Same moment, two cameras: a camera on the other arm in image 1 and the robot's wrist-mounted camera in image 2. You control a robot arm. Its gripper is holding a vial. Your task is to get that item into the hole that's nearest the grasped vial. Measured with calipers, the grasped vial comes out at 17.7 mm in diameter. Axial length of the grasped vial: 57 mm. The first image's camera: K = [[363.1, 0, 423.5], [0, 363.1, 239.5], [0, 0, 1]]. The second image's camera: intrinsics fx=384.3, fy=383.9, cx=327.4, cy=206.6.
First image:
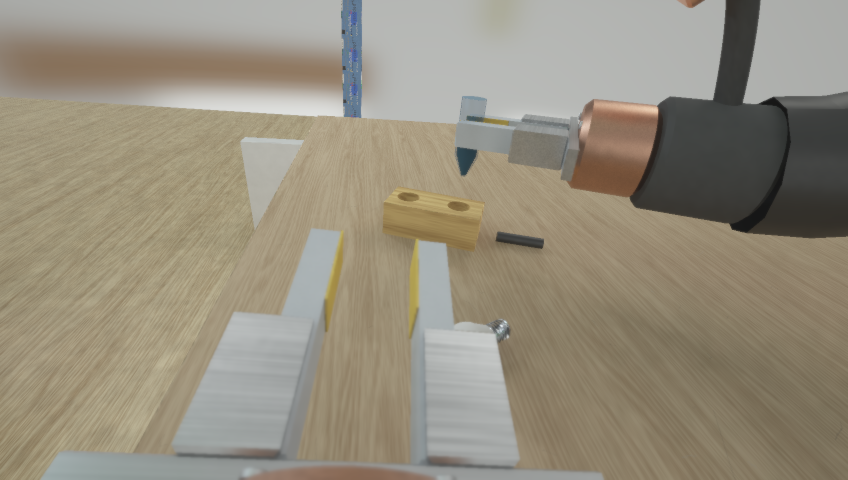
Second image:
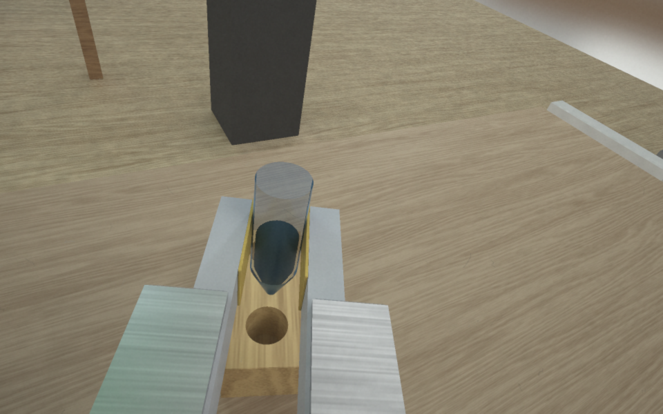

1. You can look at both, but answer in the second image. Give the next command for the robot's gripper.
It's lined up and straight, so guide it straight in.
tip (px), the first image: (463, 175)
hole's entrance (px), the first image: (458, 206)
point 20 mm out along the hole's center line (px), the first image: (462, 183)
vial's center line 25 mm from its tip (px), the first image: (467, 143)
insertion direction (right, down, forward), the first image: [-0.09, 0.86, 0.50]
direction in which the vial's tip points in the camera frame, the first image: [-0.09, 0.86, 0.50]
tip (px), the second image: (271, 290)
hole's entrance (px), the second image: (267, 324)
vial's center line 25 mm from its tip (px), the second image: (276, 249)
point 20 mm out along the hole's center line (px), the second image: (269, 299)
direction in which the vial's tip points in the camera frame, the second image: [-0.17, 0.73, 0.66]
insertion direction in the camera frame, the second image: [-0.16, 0.73, 0.67]
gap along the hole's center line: 26.1 mm
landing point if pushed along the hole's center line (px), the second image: (267, 324)
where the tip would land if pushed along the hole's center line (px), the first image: (458, 206)
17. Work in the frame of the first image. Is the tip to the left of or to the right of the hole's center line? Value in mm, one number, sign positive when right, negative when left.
-0.3
